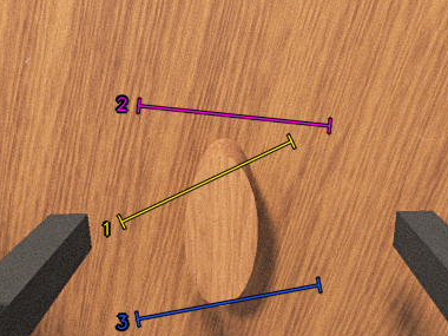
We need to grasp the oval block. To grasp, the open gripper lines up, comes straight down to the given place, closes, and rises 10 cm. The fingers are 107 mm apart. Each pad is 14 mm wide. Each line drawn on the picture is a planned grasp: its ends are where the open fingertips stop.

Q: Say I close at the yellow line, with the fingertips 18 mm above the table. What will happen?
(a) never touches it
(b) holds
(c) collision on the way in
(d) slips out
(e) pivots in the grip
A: b
